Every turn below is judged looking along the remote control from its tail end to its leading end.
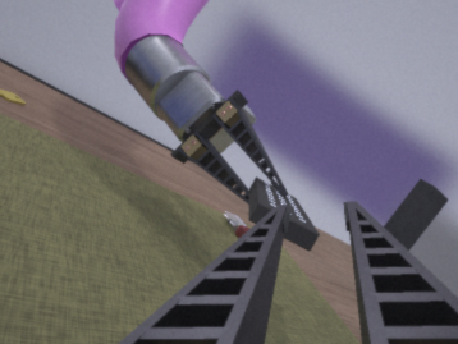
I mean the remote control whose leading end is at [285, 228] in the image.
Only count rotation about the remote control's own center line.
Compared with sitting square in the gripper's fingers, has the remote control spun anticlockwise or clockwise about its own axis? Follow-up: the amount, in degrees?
clockwise, 18°
